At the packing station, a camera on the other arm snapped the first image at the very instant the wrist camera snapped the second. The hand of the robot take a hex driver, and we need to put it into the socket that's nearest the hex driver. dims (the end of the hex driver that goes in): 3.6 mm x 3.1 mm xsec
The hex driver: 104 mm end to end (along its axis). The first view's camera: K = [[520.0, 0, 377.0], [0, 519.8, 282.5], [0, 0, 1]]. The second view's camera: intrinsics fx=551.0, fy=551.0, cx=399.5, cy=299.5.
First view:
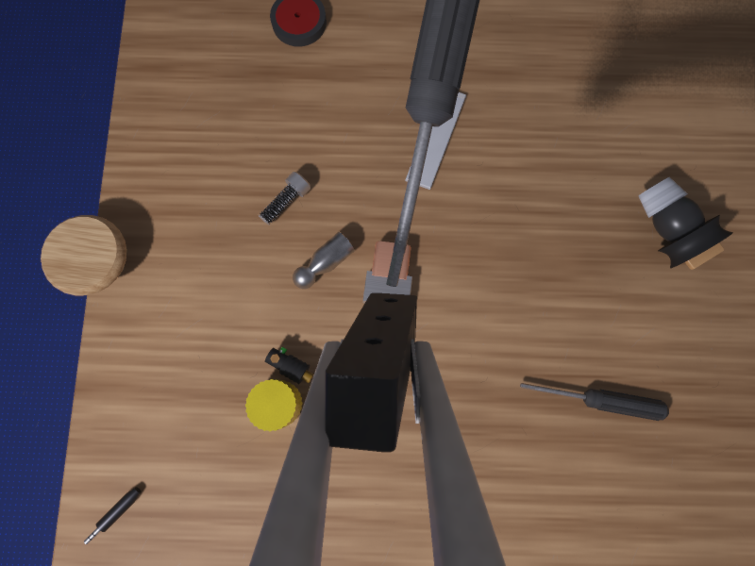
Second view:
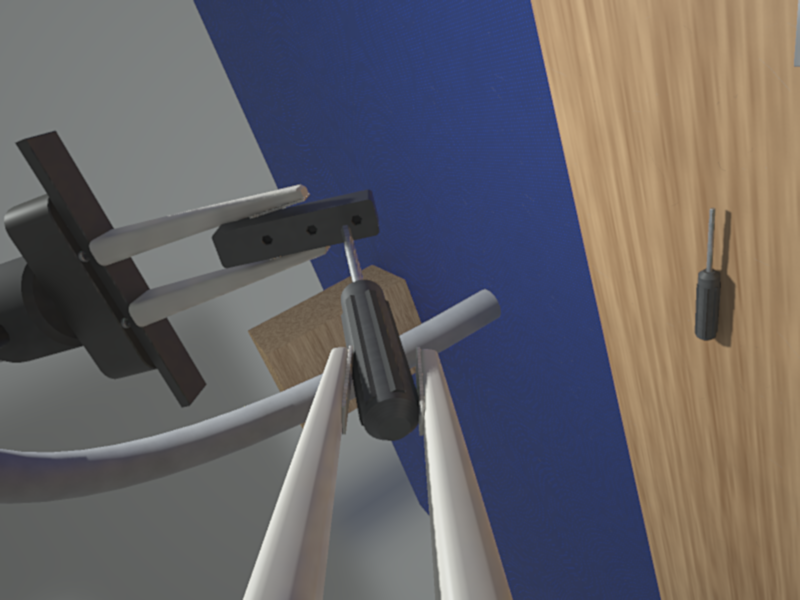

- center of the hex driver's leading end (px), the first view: [391, 285]
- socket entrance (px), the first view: [390, 300]
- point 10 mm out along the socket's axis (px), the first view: [391, 267]
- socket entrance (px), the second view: [356, 220]
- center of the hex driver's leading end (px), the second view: [345, 228]
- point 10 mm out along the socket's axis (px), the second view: [356, 228]
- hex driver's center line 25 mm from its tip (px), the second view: [353, 260]
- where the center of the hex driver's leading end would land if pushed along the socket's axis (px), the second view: [346, 224]
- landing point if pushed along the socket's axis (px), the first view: [390, 304]

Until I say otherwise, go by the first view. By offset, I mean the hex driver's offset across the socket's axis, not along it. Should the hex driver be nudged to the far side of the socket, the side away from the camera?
Yes

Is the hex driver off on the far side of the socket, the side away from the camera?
No

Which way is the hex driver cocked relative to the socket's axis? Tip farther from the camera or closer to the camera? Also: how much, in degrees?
5.0° closer
